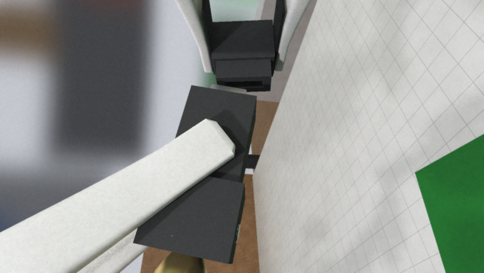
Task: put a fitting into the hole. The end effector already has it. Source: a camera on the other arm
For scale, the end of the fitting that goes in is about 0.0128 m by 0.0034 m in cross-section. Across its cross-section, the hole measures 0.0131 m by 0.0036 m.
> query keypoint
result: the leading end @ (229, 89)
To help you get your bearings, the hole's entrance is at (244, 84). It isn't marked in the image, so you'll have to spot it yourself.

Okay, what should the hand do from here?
Tilt the fitting's tail end 12° right, pivoting on its leading end. Move the fitting 5 mm right. Then guide it straight in.

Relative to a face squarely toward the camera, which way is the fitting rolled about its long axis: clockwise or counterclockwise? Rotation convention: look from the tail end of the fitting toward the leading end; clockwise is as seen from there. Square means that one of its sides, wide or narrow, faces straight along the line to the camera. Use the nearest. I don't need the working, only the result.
Counterclockwise

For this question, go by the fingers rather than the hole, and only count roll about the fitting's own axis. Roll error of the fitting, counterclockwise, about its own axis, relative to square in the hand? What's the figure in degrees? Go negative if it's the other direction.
3
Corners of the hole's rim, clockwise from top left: (225, 82), (262, 81), (262, 87), (226, 88)
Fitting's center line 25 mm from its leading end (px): (213, 154)
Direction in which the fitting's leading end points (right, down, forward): [0.20, -0.91, 0.37]
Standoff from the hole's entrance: 1 mm
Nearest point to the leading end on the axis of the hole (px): (244, 88)
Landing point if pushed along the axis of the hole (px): (229, 85)
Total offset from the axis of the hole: 5 mm
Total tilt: 12°
